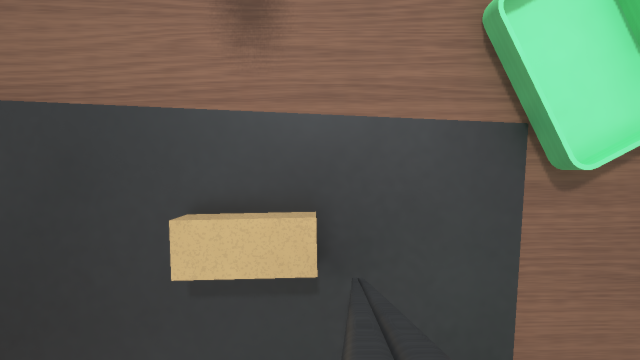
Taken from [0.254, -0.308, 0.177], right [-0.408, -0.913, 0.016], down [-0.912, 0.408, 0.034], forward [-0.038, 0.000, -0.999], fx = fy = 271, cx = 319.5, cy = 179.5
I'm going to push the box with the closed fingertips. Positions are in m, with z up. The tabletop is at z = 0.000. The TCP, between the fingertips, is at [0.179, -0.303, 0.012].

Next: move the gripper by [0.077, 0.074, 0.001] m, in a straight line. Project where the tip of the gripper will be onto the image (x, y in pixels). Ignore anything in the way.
[192, 220]

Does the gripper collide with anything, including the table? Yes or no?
Yes
